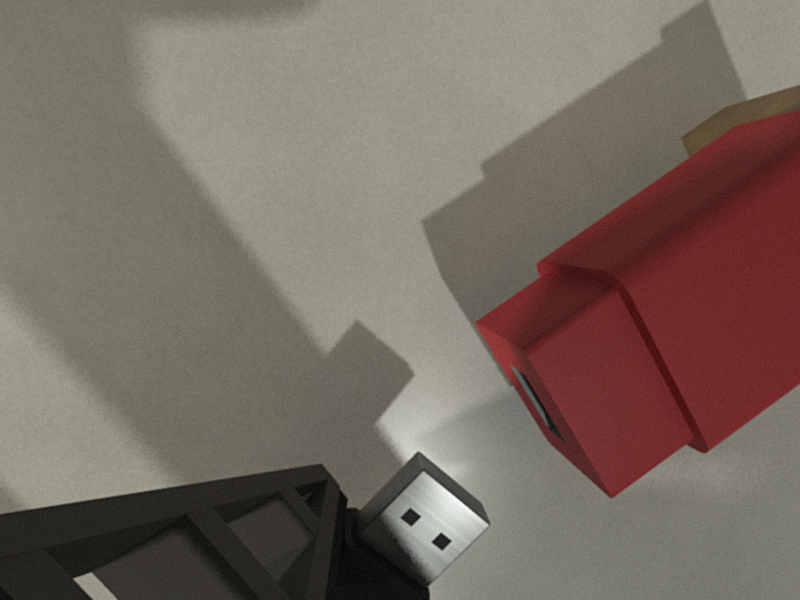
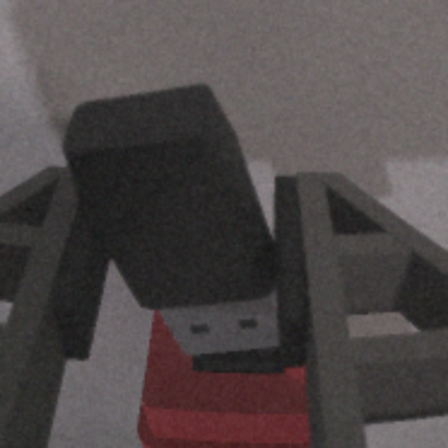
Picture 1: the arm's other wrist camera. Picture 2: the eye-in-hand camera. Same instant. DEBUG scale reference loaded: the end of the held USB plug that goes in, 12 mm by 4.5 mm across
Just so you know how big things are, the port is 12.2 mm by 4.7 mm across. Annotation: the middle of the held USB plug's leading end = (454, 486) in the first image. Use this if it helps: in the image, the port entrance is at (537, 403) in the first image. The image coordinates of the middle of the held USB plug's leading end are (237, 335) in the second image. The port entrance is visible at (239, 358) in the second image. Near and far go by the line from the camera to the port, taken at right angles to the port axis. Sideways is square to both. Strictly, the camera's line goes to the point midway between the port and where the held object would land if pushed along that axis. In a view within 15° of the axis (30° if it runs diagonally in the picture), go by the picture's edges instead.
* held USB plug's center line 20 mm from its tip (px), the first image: (348, 593)
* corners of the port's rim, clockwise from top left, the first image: (509, 364), (524, 374), (567, 444), (549, 429)
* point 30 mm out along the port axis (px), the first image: (356, 532)
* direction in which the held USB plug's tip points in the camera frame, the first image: [0.68, -0.73, -0.09]
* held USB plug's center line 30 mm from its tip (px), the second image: (153, 157)
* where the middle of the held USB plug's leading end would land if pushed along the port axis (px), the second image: (237, 385)
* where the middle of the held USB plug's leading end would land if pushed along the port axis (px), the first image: (553, 416)
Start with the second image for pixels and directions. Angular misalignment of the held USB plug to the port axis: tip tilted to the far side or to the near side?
near side
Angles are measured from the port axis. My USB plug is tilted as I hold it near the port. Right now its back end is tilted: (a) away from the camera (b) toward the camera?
a
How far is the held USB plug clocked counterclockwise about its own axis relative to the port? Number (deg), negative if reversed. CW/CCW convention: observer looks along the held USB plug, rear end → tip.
2
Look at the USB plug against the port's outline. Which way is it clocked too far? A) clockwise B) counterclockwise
B
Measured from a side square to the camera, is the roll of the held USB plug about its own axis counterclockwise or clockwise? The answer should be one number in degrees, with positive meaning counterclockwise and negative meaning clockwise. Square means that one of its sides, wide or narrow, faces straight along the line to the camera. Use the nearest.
-22
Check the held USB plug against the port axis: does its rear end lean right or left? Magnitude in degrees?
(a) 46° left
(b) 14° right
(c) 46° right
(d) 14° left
d
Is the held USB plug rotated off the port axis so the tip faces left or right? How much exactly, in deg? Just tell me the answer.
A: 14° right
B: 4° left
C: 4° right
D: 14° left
A
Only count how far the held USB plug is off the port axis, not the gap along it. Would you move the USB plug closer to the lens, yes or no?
No
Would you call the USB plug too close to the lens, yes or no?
Yes
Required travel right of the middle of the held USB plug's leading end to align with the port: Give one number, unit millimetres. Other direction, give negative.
0.2
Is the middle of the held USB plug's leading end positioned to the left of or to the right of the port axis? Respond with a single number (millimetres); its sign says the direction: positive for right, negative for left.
-0.2
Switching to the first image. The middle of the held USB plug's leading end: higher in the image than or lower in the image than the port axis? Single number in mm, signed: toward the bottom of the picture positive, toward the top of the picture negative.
2.4
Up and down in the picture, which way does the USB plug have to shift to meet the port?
Up
